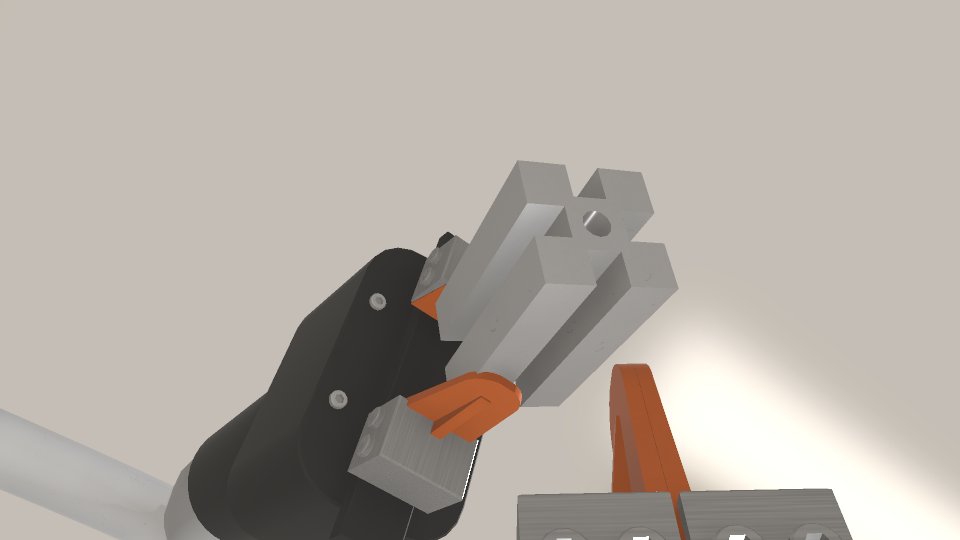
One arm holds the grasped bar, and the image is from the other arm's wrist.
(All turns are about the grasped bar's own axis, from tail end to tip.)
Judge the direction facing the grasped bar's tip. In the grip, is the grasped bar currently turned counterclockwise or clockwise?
Counterclockwise
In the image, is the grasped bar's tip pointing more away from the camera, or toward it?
Toward
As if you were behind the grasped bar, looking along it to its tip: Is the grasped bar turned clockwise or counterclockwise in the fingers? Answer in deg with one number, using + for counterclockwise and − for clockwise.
-24.2
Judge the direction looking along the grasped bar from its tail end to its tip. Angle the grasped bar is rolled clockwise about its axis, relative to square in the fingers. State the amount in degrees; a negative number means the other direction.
24.2
